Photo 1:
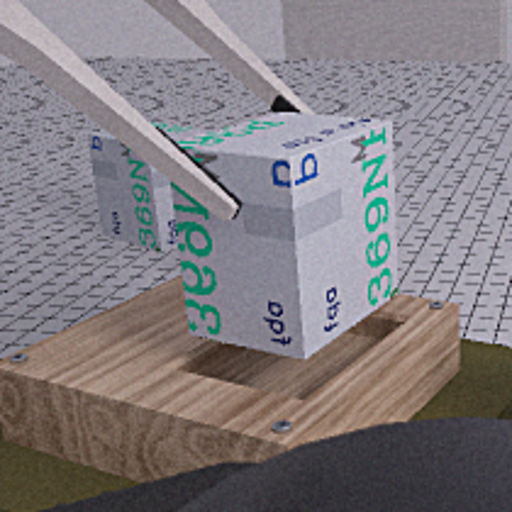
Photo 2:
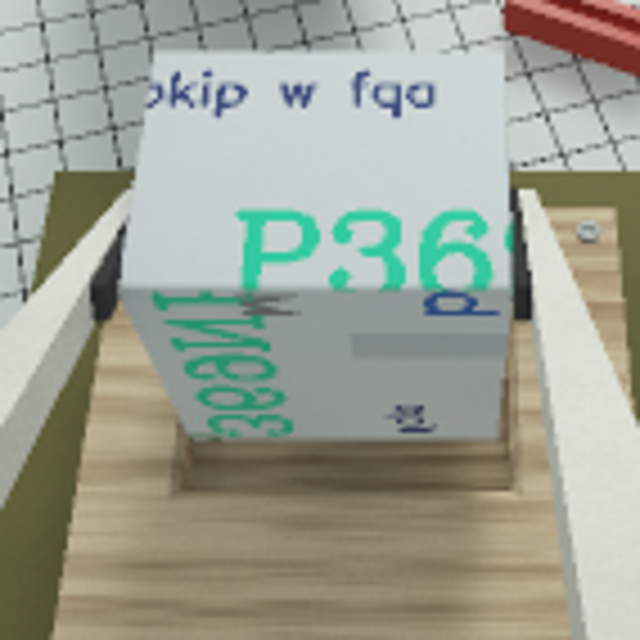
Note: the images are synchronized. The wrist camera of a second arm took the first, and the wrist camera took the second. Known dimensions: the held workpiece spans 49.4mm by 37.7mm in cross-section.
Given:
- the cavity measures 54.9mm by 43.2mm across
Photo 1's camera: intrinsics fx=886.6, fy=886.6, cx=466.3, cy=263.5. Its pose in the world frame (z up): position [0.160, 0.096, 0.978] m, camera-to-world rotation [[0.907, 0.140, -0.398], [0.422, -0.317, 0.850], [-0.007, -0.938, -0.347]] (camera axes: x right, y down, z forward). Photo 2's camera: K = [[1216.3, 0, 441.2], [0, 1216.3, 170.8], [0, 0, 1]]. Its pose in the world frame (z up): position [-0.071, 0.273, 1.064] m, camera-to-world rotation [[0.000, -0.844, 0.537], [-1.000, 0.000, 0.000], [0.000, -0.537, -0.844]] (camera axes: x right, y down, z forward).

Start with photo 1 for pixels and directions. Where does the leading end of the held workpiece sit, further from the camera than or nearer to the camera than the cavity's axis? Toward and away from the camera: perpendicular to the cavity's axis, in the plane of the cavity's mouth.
Nearer
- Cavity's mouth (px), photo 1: [295, 340]
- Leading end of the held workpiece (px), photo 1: [299, 314]
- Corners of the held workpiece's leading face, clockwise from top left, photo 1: [192, 335], [295, 277], [396, 294], [304, 360]
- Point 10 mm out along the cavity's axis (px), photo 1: [292, 308]
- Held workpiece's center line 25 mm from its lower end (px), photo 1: [293, 231]
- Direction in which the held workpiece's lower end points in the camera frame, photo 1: [0.01, 0.94, 0.35]
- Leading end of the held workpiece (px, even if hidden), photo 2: [348, 332]
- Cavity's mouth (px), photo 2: [350, 366]
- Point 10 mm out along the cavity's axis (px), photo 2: [346, 342]
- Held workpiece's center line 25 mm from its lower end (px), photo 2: [337, 262]
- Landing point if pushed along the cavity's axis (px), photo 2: [351, 353]
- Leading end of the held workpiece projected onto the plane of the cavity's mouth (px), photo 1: [301, 341]
